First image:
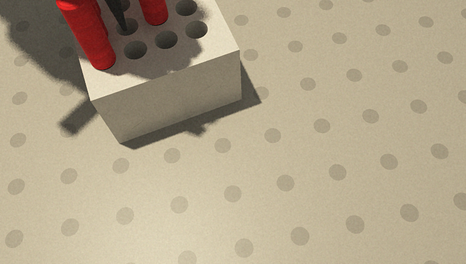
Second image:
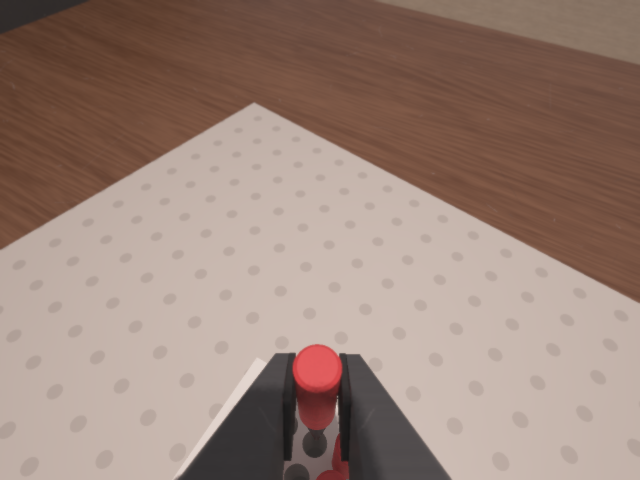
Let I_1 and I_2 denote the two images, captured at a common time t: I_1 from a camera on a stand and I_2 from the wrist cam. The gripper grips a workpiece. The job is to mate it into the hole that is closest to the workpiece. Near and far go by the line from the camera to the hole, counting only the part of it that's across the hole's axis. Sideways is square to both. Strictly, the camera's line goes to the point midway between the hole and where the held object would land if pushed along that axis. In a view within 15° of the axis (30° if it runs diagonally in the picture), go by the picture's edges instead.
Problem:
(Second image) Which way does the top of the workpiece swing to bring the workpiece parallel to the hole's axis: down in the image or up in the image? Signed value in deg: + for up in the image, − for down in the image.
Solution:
0.0
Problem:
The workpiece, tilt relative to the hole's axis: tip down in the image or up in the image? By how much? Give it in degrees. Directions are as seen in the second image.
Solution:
0.0 degrees
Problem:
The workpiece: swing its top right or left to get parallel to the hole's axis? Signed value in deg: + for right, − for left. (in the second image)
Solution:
-0.1
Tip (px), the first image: (124,29)
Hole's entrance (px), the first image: (135,49)
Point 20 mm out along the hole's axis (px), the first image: (124,21)
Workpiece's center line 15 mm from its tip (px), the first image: (115,5)
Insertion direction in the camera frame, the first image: [0.04, 0.45, 0.89]
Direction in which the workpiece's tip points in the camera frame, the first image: [0.04, 0.45, 0.89]
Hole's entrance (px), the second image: (314,443)
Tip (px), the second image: (316,437)
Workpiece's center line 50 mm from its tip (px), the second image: (316,404)
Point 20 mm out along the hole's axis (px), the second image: (314,434)
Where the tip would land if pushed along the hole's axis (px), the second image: (316,444)
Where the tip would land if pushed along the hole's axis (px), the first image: (133,50)
